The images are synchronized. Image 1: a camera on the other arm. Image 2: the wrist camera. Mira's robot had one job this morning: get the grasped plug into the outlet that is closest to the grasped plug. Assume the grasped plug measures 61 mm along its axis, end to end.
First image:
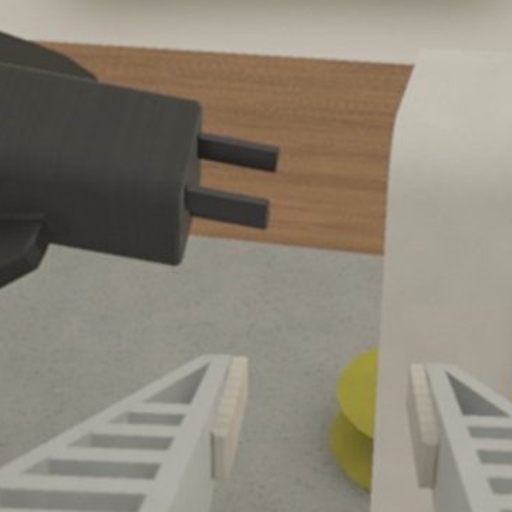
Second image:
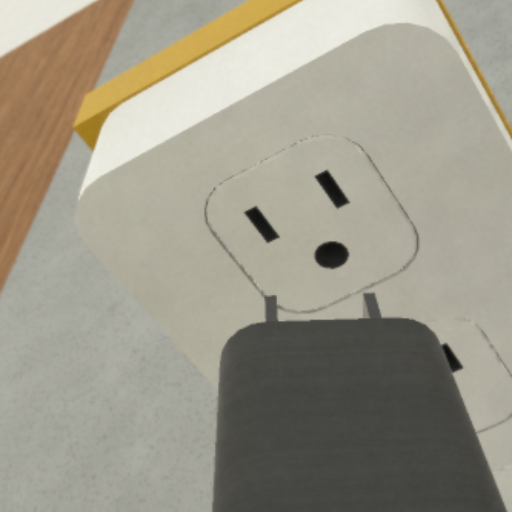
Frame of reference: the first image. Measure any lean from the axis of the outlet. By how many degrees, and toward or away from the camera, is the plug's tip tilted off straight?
10.9 degrees, away from the camera.
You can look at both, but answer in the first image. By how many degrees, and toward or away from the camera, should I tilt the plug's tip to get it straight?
10.9 degrees, toward the camera.
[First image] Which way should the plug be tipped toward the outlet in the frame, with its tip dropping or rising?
rising
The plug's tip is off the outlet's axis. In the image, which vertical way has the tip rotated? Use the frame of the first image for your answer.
Down
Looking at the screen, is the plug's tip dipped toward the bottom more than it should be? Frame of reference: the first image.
Yes
